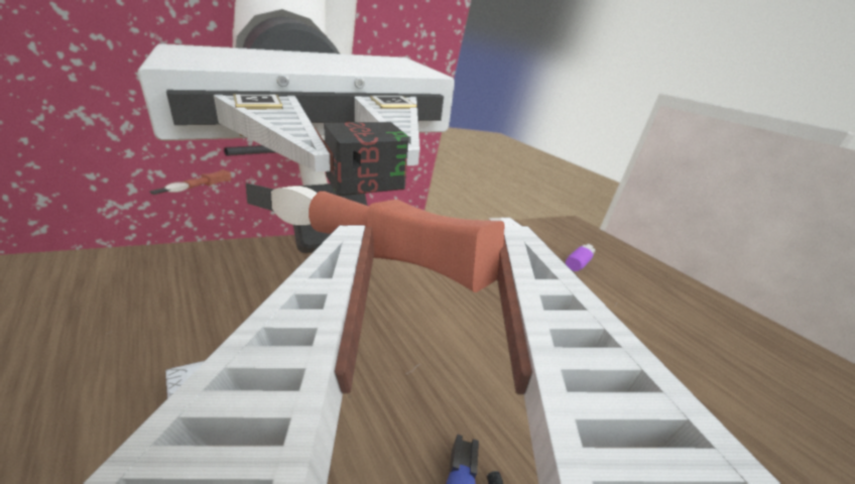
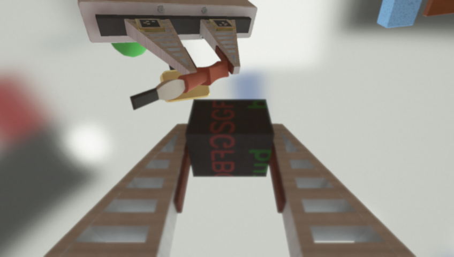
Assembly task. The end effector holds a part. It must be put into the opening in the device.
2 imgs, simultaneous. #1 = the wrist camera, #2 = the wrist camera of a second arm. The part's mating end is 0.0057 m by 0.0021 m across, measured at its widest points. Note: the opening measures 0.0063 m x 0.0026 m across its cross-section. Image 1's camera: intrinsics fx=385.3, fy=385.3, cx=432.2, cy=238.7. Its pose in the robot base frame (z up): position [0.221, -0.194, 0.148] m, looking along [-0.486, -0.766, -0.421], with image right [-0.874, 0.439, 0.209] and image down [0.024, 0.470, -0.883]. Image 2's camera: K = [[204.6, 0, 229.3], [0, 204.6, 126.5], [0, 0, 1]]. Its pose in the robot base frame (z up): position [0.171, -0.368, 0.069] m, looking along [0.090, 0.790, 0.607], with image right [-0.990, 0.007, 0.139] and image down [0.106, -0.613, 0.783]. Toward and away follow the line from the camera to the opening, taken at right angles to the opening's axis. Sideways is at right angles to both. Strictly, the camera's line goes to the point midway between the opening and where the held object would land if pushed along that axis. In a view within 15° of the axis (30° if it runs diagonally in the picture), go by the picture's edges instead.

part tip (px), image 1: (249, 192)
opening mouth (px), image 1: (356, 160)
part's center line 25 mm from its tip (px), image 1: (306, 207)
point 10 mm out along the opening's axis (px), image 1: (366, 172)
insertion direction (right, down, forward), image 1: [-0.43, -0.51, 0.74]
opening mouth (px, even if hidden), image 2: (214, 125)
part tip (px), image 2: (133, 103)
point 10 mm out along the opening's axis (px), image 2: (215, 109)
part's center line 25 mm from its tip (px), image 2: (175, 87)
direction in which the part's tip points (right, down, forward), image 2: [-0.45, 0.41, -0.80]
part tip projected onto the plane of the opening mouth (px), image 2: (125, 116)
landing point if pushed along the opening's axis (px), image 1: (247, 180)
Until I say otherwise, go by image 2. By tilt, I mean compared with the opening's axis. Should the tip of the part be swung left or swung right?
It should be swung right.
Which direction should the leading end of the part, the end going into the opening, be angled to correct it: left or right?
right
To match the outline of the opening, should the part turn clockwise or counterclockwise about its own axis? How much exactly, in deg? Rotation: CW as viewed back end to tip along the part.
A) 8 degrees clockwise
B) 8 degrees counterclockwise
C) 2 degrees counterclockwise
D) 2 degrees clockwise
B
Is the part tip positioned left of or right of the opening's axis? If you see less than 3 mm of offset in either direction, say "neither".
left
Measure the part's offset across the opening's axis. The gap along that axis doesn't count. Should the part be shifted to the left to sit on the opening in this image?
No
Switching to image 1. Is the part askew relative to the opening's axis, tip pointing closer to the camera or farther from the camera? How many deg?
3 degrees farther
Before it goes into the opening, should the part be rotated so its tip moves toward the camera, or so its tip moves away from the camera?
It should be rotated so its tip moves toward the camera.
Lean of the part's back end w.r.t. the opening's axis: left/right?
right
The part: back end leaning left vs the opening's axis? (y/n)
no
